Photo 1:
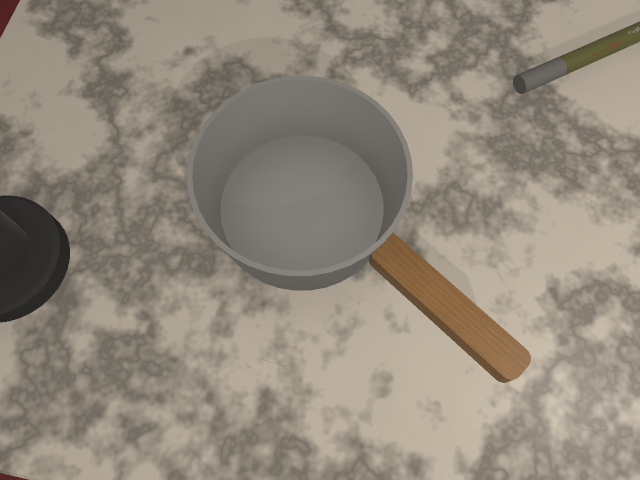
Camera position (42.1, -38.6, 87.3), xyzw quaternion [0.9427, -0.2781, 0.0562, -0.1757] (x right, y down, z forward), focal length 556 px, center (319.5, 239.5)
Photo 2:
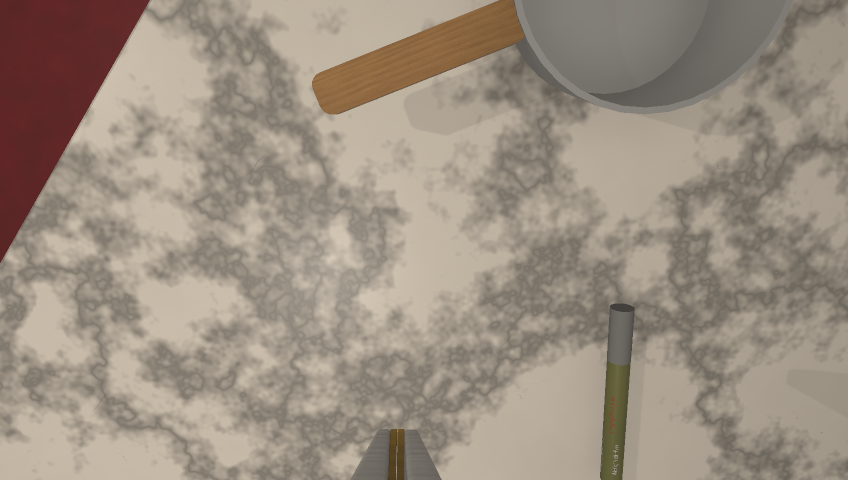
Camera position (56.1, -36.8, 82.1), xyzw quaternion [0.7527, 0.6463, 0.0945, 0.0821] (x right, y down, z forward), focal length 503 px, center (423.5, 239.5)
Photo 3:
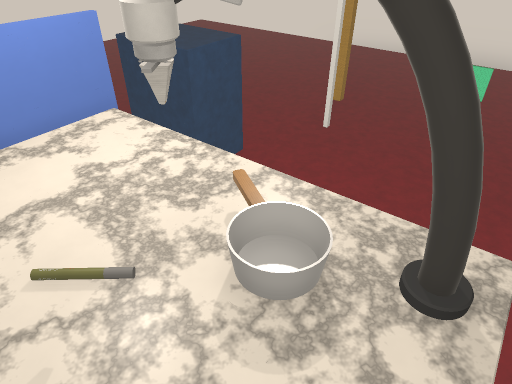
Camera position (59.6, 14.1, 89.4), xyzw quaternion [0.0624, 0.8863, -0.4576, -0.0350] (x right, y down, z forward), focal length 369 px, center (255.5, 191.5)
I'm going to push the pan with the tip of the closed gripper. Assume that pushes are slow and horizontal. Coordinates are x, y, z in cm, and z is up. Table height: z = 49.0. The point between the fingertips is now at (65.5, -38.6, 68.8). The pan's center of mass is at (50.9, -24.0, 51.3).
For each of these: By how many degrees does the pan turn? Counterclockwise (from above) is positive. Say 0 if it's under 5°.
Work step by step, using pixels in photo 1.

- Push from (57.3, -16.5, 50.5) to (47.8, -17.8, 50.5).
Center of mass: (307, 200)
Path: (325, 92) to (228, 161)
Looking along the push, its line passes 6.6 cm right of the center of mass.
Pushing on the right turns it counterclockwise.
Answer: 44
